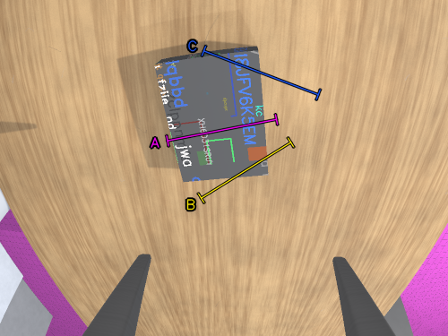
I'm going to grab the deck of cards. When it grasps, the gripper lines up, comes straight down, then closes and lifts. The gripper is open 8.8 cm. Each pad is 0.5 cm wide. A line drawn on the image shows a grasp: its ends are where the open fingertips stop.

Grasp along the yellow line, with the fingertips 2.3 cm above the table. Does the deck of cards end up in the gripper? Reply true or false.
false
